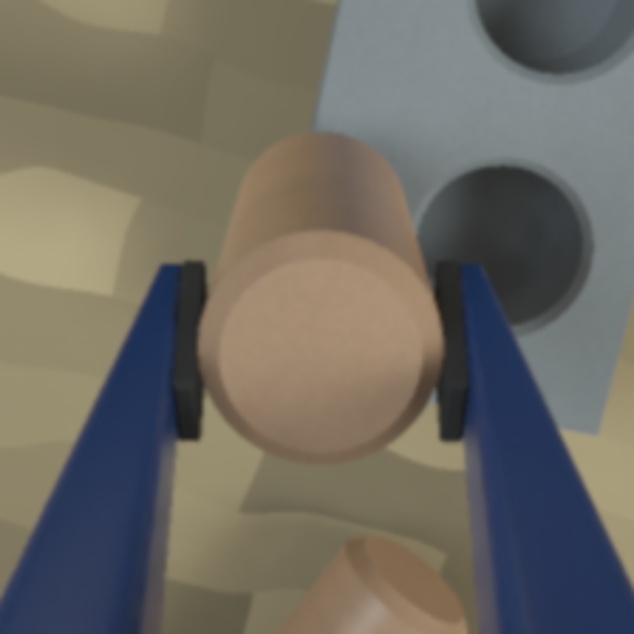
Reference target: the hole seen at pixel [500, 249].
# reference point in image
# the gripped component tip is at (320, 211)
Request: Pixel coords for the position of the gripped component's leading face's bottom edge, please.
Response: (320, 277)

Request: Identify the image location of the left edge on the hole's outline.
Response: (416, 249)

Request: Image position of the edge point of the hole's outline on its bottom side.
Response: (498, 330)

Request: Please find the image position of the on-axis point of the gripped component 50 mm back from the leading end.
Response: (320, 330)

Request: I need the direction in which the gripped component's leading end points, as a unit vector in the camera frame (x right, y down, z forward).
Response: [0.00, -0.19, 0.98]

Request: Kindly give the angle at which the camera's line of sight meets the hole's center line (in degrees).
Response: 16 deg

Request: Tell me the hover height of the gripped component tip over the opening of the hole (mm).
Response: 2 mm

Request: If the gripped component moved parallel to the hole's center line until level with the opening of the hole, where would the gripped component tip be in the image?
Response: (320, 208)

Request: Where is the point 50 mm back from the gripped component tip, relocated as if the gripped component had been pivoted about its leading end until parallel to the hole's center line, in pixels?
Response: (325, 328)

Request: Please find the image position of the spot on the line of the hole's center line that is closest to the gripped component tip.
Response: (502, 252)

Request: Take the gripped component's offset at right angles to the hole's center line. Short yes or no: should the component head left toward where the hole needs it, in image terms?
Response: No

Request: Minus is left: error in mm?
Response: -23 mm

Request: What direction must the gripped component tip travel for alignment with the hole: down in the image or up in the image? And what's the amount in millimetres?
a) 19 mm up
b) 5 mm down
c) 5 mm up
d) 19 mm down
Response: b

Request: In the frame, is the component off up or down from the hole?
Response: up

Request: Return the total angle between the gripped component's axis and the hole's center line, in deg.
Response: 1 deg

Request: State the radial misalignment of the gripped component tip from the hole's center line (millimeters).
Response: 24 mm
